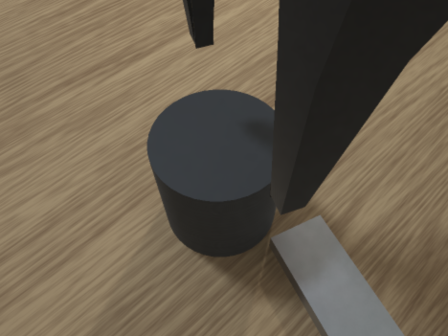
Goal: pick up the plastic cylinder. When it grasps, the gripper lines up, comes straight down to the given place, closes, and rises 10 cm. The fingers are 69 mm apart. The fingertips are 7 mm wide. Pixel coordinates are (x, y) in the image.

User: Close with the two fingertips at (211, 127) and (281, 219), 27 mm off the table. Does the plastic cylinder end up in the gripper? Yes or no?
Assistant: Yes
